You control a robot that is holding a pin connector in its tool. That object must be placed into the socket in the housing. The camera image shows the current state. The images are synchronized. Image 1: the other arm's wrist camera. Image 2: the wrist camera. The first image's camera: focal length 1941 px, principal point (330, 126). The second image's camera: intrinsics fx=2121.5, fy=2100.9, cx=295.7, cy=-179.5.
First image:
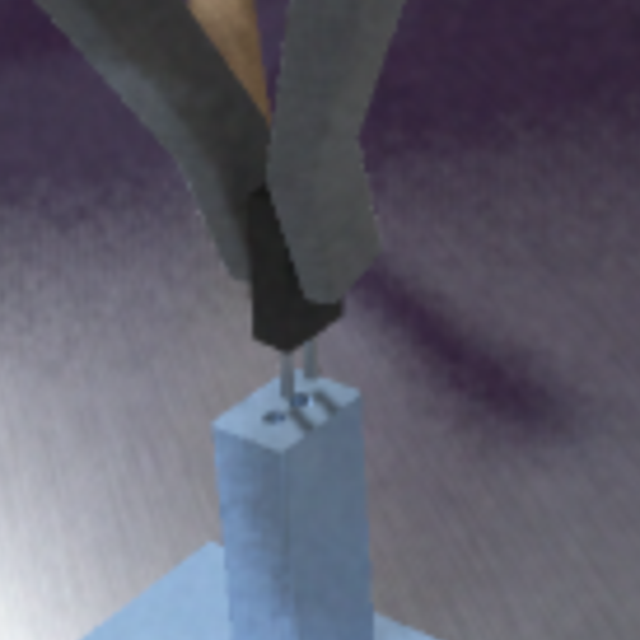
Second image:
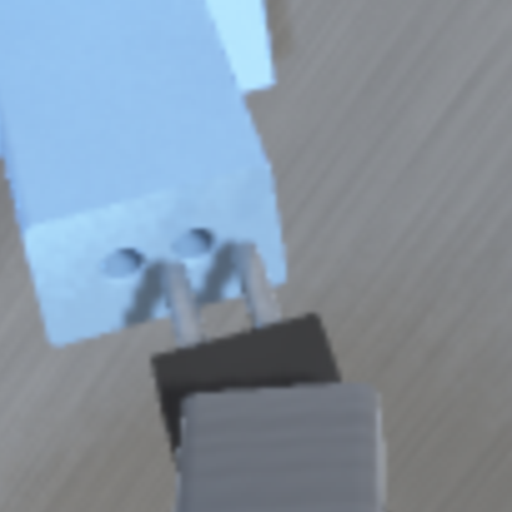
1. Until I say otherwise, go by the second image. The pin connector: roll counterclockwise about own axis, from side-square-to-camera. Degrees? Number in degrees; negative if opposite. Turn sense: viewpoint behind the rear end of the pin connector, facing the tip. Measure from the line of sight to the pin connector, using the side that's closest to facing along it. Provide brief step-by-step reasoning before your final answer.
Across its tip, its midline runs from (158, 273) to (257, 247)
Square to the camera, that would run from (159, 275) to (256, 244)
So it's rolled about 5° clockwise
So: -5
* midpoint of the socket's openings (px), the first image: (287, 407)
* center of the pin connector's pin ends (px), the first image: (299, 385)
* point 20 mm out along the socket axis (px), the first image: (277, 272)
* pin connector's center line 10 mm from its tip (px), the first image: (297, 321)
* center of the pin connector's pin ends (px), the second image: (208, 260)
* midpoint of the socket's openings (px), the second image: (158, 256)
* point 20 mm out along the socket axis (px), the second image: (229, 486)
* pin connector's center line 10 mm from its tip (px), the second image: (243, 375)
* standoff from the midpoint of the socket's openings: 1.7 mm
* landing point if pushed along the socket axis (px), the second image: (202, 242)
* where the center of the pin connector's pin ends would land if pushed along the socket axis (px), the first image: (300, 396)
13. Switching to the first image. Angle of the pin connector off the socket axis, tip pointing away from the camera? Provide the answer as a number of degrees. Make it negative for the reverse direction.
+3
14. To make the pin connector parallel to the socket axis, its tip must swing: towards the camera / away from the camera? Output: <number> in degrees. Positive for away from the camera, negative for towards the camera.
-3
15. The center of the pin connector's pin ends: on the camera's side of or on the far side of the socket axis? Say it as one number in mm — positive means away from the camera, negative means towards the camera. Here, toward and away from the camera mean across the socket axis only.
+2.5
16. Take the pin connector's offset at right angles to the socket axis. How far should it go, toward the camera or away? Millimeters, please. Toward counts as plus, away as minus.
+2.5 mm
